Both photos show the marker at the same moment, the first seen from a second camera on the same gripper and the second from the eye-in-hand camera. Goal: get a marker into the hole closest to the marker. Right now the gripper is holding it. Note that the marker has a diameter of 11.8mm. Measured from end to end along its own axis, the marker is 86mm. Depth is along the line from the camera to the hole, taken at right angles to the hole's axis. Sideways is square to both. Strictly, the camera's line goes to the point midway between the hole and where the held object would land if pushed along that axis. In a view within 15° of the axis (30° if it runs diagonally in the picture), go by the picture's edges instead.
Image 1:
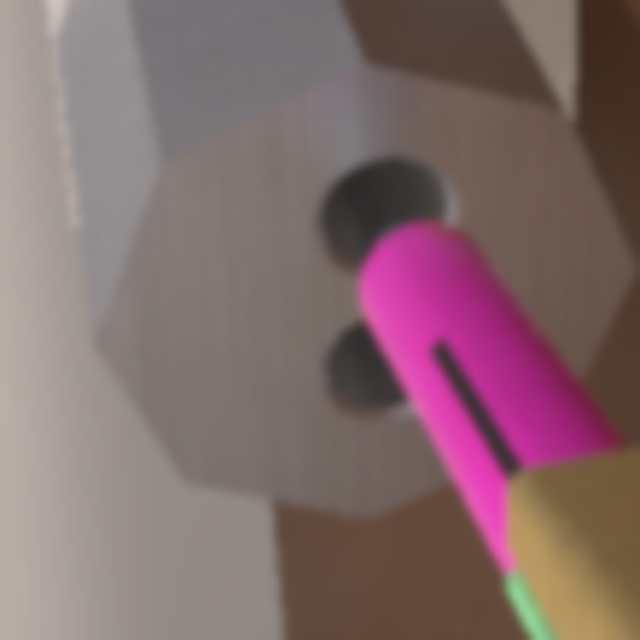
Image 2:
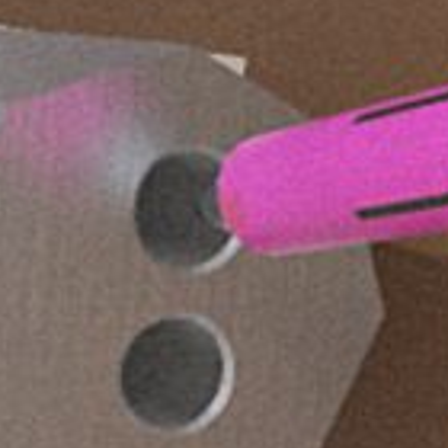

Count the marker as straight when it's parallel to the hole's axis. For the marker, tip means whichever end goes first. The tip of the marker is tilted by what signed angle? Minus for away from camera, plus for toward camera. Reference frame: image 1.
-12°
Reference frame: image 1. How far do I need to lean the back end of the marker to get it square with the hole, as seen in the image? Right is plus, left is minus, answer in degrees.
-5°
